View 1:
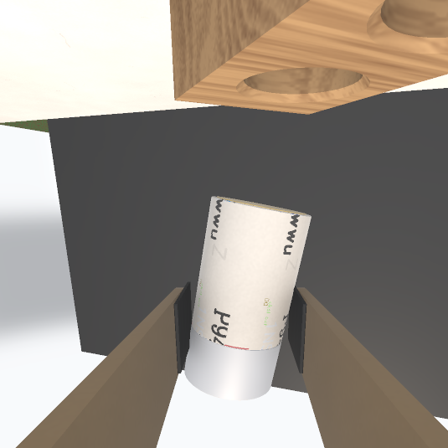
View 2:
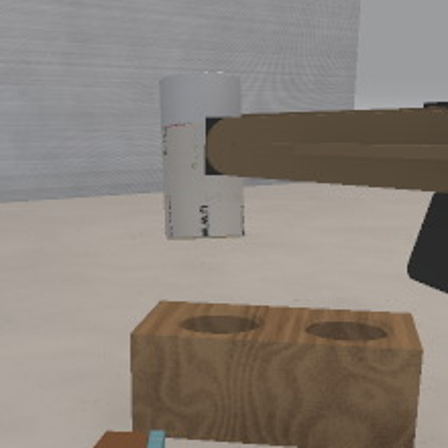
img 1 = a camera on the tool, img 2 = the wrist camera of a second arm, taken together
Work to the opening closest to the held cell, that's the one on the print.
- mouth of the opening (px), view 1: [301, 88]
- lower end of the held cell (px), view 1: [261, 205]
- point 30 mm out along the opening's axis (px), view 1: [295, 222]
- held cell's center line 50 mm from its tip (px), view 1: [228, 376]
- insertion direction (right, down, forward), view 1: [0.00, -0.95, -0.30]
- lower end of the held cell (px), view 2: [205, 238]
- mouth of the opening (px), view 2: [218, 320]
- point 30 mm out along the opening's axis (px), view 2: [220, 229]
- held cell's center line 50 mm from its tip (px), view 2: [199, 80]
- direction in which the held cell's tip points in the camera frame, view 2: [0.03, 0.99, 0.13]
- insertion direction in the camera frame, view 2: [-0.01, 0.95, 0.30]
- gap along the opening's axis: 26.0 mm
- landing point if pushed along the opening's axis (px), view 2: [204, 314]
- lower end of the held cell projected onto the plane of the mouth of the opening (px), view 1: [263, 90]
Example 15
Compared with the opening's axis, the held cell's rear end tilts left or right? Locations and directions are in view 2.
left
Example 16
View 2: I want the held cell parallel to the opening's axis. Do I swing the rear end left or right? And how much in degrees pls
right, 3 deg
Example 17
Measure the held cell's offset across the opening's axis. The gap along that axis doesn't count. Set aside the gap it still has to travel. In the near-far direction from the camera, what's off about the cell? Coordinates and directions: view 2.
It's too far from the camera.
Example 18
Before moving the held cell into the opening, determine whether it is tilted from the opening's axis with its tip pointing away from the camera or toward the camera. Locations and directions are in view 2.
toward
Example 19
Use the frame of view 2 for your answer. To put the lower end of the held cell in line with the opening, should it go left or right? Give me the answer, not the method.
right
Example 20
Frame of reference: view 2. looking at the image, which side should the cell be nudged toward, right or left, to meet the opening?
right
